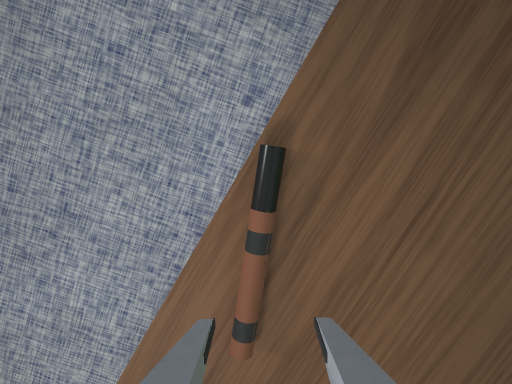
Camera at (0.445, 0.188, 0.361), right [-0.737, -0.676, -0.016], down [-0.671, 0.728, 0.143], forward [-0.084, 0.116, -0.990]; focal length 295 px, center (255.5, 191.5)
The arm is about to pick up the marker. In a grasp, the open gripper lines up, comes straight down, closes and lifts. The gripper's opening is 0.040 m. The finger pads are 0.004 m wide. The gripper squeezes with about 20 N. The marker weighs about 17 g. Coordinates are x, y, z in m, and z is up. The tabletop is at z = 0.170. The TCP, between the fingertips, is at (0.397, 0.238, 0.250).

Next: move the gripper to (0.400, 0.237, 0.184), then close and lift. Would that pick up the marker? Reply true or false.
false

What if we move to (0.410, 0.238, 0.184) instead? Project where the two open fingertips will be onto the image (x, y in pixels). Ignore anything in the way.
(216, 248) and (281, 247)

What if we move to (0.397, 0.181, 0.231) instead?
(306, 211) and (396, 209)

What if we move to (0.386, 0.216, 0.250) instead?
(273, 302) and (373, 301)

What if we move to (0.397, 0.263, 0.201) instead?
(199, 302) and (268, 301)

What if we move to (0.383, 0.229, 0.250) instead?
(256, 329) and (355, 328)

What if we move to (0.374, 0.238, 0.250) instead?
(257, 358) and (354, 357)

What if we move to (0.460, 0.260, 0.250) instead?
(61, 260) and (161, 258)
